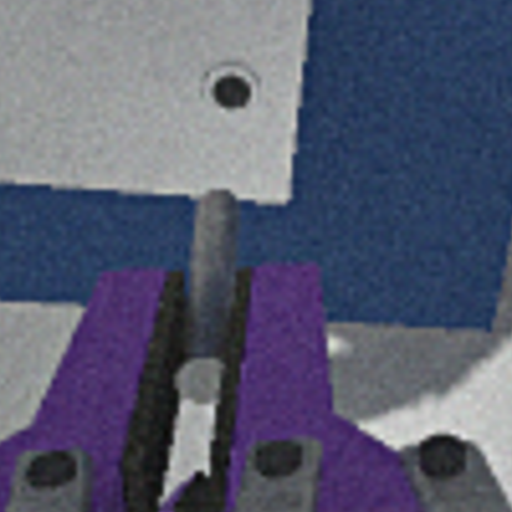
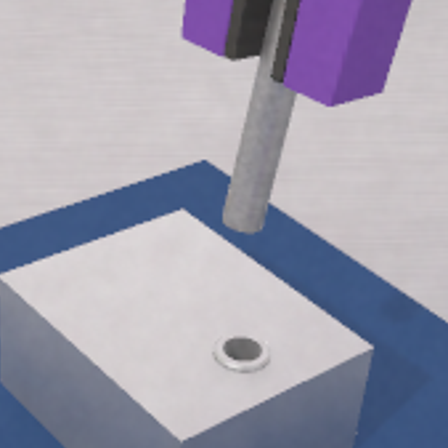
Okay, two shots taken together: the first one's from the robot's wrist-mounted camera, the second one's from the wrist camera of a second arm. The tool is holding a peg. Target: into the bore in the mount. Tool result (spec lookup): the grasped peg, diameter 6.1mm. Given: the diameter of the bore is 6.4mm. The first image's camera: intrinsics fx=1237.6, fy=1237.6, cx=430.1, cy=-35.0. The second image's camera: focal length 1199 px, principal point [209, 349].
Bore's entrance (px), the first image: [231, 92]
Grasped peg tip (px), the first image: [219, 207]
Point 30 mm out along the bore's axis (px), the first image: [214, 205]
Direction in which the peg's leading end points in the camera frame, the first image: [-0.12, -0.31, 0.94]
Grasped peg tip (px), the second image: [242, 222]
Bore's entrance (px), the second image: [242, 349]
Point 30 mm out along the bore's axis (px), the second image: [262, 186]
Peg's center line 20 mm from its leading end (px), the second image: [273, 95]
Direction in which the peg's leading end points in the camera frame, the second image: [-0.20, 0.81, 0.56]
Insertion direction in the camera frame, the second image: [-0.08, 0.79, 0.61]
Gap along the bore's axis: 25.4 mm
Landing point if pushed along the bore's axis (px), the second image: [226, 358]
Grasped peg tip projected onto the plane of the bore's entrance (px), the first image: [232, 112]
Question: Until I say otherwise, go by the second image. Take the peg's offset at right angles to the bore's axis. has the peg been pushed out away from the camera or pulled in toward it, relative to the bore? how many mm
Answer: pulled in toward the camera, 2.9 mm
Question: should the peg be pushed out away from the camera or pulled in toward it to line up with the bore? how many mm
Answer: pushed out away from the camera, 2.9 mm
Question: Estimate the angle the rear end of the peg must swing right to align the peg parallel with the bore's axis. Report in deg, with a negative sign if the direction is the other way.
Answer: -7
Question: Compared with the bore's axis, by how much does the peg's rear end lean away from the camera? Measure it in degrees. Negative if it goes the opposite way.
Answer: 4
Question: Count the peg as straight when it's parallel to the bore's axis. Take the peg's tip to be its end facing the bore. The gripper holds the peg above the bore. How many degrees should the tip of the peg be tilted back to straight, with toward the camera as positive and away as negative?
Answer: -4°
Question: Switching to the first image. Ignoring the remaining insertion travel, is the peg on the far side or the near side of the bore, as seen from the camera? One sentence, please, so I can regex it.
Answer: It is on the far side.
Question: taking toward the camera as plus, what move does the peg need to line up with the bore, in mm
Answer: +3.7 mm
